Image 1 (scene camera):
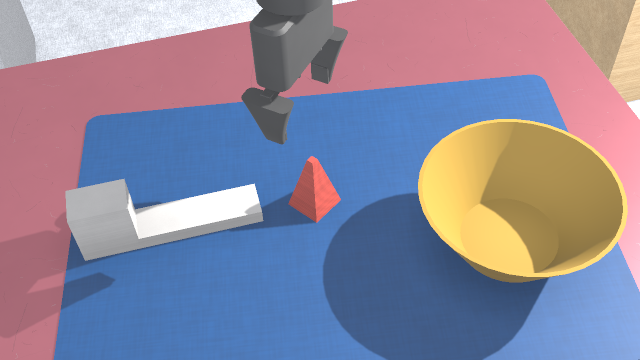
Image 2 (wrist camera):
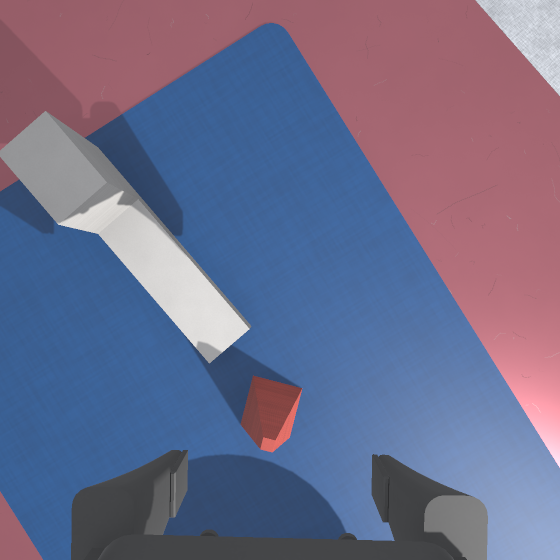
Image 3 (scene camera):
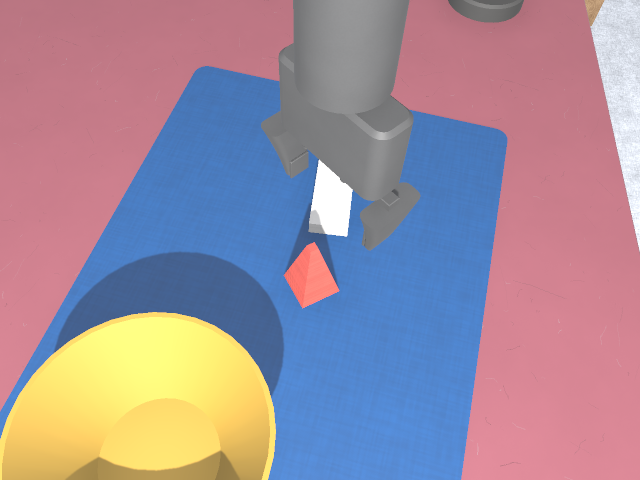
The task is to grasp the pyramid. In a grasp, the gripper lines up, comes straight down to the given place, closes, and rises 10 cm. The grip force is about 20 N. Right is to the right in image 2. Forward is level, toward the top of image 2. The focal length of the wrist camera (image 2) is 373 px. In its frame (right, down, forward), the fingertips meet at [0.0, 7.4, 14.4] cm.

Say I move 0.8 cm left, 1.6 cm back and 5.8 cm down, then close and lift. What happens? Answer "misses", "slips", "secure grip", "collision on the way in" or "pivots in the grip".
secure grip

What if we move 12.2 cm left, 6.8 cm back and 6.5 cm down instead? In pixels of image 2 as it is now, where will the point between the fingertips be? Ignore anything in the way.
[64, 530]

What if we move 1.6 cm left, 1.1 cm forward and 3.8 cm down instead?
[247, 408]

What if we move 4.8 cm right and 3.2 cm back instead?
[403, 555]

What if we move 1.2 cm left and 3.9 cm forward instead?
[248, 370]

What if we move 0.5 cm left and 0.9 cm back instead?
[267, 494]

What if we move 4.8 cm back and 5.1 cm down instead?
[280, 511]

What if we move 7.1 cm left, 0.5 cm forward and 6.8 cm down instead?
[156, 400]
